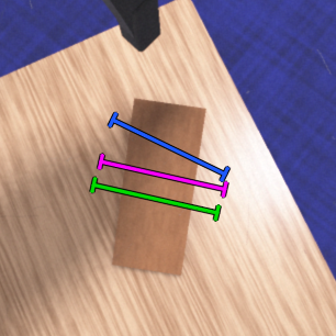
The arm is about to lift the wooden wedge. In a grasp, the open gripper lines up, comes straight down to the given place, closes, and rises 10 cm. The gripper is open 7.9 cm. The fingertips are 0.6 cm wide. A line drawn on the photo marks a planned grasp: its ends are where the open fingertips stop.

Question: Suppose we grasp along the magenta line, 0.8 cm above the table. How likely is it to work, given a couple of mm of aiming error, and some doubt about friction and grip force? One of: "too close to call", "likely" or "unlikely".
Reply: likely
